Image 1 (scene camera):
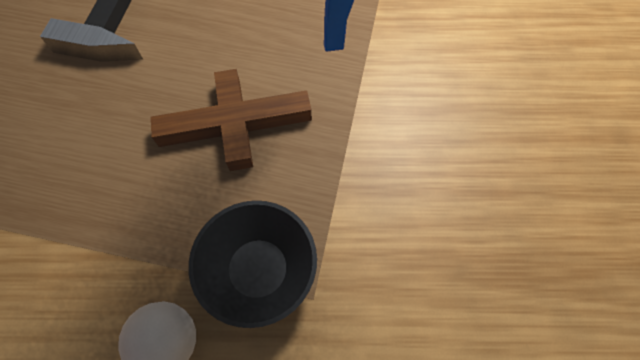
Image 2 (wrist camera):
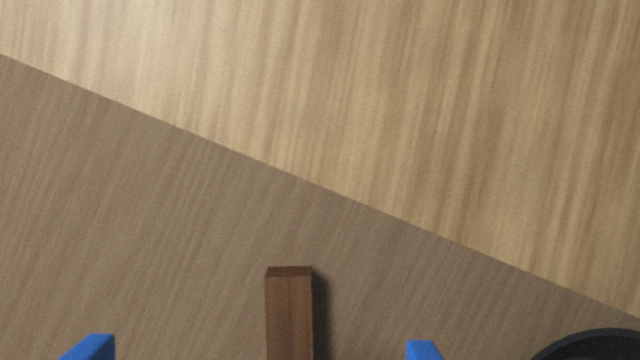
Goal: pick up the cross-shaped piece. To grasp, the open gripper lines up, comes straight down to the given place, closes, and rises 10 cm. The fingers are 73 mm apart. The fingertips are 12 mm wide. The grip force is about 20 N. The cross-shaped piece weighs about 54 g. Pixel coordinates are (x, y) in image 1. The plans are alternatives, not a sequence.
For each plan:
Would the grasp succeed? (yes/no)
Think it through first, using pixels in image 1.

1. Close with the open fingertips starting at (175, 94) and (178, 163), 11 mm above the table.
Way in: clear.
The fingers overlap it by 8 mm from their tips.
Width at the pads: 21 mm
Once gripped, the pads press on it head-on.
Weight: about 54 g
Center of mass: (233, 118), 51 mm horizontally from the middle of where it's gripped
The pads can hold that.
Answer: yes

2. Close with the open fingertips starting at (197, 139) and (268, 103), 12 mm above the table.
Way in: a finger hits the cross-shaped piece at (270, 102).
Answer: no
